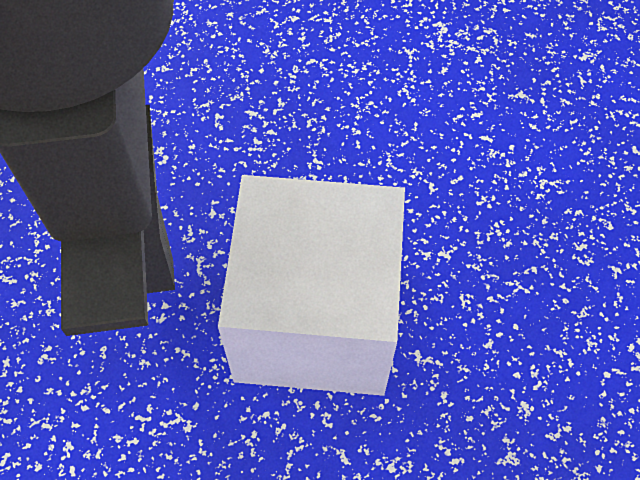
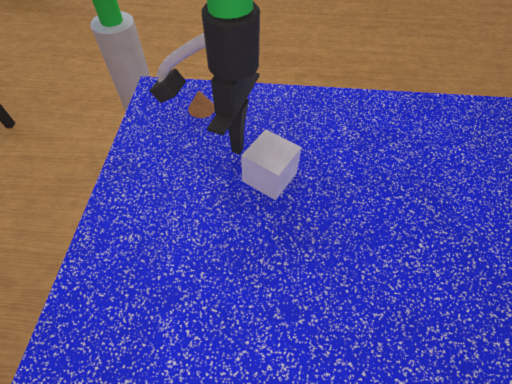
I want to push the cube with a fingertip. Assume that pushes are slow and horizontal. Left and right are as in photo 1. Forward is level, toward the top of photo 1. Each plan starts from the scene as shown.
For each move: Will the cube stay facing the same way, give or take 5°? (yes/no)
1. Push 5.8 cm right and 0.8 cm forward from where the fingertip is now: no
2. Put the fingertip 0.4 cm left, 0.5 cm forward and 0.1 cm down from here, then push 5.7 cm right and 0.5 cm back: no
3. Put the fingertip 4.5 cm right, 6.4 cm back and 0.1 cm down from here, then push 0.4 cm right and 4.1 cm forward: no
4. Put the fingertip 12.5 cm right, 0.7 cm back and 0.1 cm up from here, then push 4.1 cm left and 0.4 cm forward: no
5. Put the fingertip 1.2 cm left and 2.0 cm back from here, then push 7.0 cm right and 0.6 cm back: no
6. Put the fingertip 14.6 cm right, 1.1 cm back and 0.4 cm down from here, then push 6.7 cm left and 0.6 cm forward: no
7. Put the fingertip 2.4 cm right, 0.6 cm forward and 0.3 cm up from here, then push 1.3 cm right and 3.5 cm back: no
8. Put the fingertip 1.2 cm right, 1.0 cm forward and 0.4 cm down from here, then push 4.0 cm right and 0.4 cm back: no
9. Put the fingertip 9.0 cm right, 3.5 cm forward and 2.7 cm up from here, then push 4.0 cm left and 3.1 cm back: no
